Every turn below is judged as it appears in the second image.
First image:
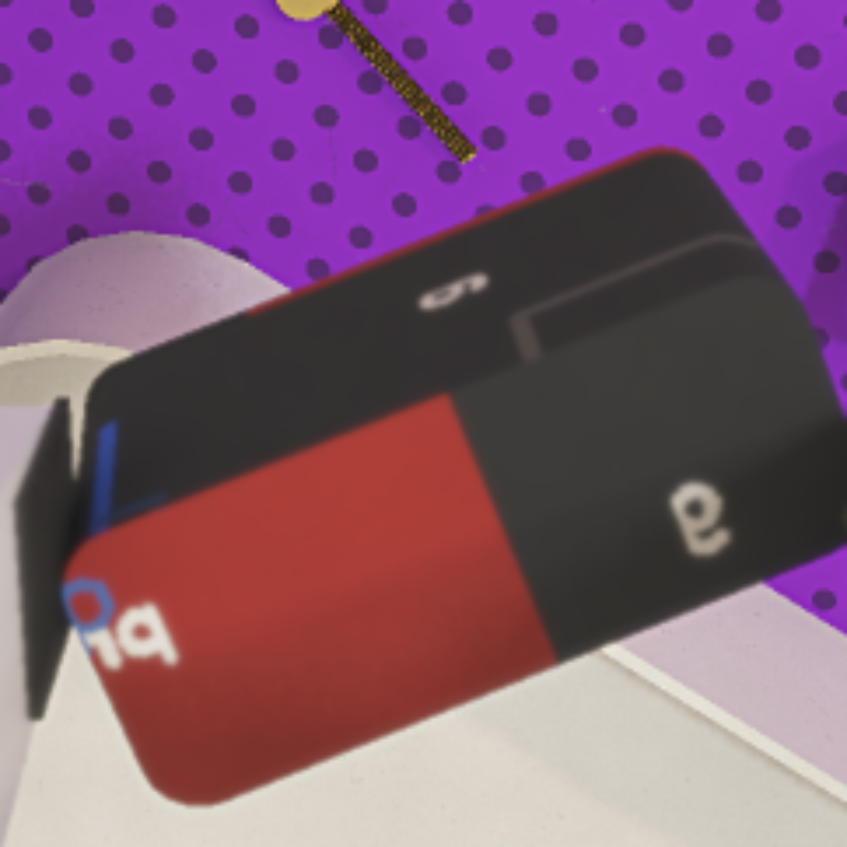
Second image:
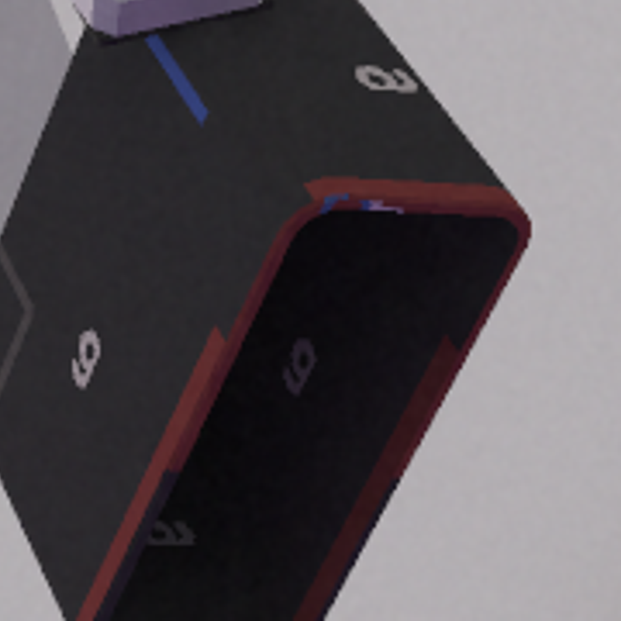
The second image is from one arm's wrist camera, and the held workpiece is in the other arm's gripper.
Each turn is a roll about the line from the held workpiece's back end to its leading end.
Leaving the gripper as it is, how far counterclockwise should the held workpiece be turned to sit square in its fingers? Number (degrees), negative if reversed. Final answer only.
19.4

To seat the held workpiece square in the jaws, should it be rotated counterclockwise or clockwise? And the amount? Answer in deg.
counterclockwise, 19.4 degrees
